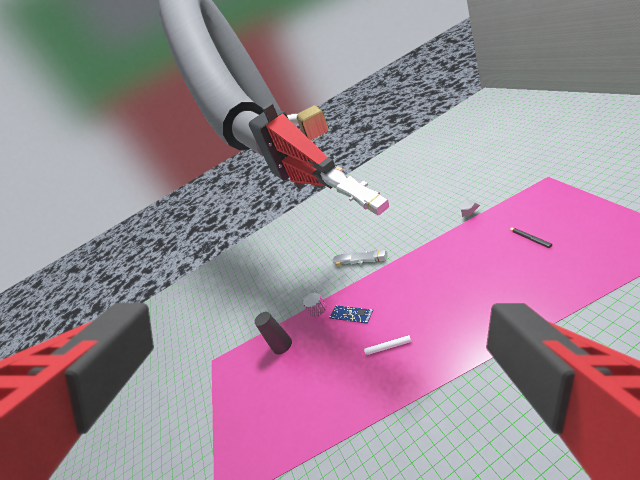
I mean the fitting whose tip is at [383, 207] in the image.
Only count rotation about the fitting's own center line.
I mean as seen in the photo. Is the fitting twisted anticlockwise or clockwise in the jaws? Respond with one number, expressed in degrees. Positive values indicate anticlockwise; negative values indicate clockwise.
0
